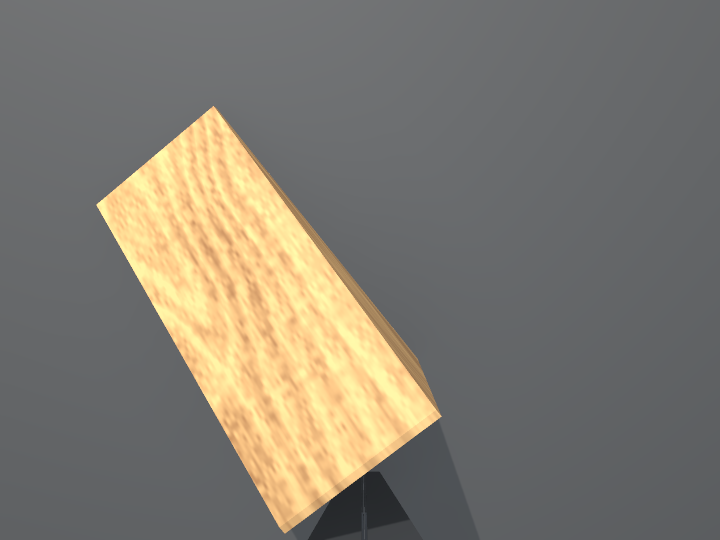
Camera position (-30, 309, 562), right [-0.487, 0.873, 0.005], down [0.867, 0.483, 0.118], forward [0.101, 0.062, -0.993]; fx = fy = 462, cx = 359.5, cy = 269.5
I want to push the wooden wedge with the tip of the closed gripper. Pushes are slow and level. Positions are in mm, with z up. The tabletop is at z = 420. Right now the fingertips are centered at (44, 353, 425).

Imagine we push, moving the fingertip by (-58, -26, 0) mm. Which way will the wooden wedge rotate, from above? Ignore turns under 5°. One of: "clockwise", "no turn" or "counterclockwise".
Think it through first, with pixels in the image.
The push goes from (363, 486) to (383, 289).
In the image, it goes mostly up.
The center of mass is at (284, 329). Projected to the push's height, it's at (289, 321).
The push's line passes right of the center of mass.
Pushing up, right of the center of mass, turns it counterclockwise.
Answer: counterclockwise
